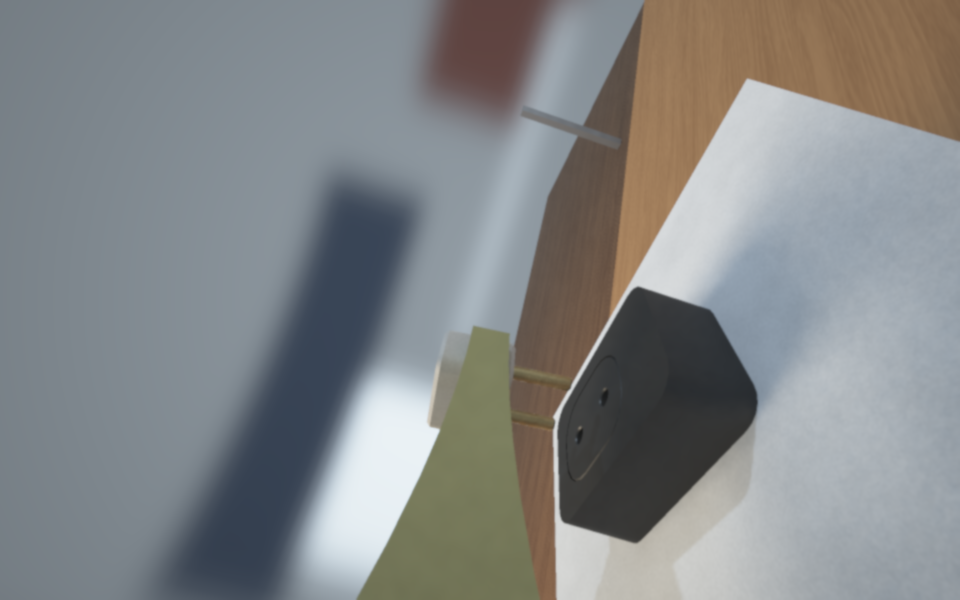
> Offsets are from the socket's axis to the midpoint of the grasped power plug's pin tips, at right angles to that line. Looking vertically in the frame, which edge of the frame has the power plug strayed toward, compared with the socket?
The top edge
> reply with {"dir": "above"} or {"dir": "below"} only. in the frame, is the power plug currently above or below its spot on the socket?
{"dir": "above"}
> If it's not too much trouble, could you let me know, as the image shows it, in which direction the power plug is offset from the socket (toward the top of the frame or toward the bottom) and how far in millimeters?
Toward the top of the frame, 0.9 mm
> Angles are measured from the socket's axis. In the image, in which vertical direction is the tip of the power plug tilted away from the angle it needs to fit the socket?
Up
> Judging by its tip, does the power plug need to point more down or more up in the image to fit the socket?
down
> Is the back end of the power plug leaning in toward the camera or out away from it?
away
